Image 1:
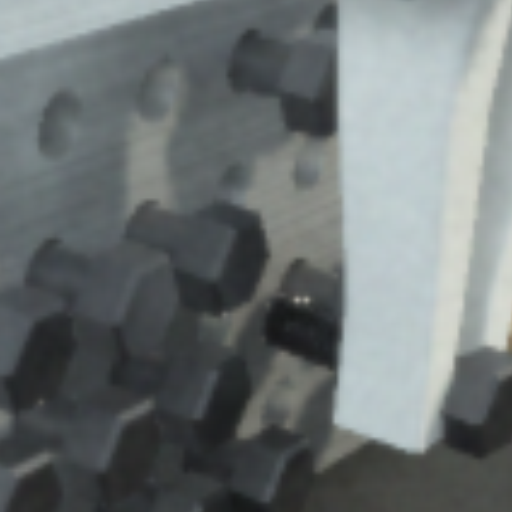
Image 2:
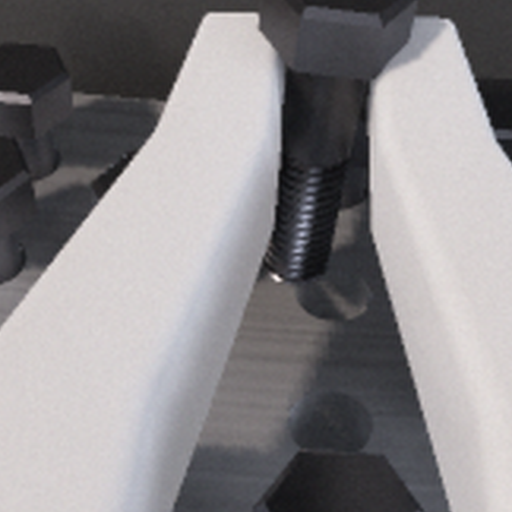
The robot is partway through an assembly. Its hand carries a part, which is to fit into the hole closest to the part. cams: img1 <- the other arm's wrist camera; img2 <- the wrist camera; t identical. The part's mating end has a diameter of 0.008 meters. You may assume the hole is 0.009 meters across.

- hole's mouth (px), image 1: (214, 325)
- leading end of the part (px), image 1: (277, 318)
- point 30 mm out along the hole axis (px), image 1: (402, 393)
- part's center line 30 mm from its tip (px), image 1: (459, 392)
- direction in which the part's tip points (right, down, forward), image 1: [-0.76, -0.30, 0.57]
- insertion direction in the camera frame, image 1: [-0.80, -0.28, 0.53]
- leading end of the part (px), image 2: (293, 262)
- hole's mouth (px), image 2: (333, 293)
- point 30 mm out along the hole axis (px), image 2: (357, 94)
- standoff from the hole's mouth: 7 mm
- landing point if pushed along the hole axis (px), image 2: (290, 301)
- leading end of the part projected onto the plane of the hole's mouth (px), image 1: (236, 304)

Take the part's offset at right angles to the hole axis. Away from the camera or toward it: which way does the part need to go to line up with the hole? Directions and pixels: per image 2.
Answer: away

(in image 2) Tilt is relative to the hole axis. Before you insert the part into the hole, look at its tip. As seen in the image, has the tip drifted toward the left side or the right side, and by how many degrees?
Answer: The left side, 4 degrees

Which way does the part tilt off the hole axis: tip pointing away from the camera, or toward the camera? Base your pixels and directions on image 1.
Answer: away

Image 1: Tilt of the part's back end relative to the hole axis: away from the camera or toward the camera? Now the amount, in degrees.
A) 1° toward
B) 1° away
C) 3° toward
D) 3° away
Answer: C
